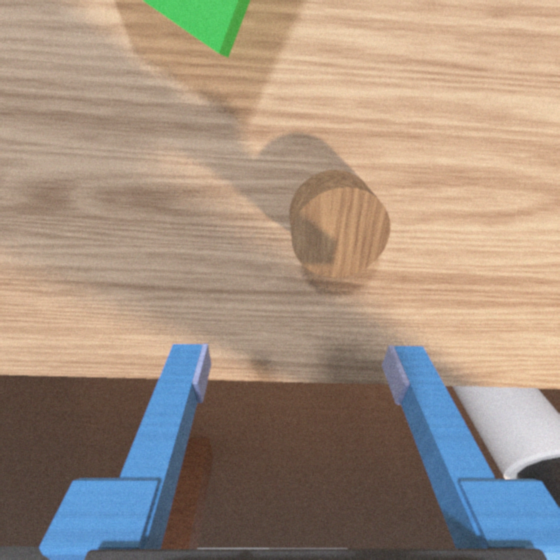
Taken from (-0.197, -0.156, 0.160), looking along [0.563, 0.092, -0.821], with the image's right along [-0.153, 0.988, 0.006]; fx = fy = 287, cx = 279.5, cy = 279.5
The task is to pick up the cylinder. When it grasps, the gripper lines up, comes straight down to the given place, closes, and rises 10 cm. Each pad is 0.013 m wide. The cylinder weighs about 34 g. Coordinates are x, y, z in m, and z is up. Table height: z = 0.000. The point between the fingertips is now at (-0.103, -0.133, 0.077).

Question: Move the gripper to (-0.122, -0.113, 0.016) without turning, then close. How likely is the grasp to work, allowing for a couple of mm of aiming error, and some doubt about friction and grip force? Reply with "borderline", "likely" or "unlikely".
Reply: borderline

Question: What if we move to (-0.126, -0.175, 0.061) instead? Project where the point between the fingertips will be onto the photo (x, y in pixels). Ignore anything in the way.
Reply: (206, 279)

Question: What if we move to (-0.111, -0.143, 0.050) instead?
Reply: (278, 298)
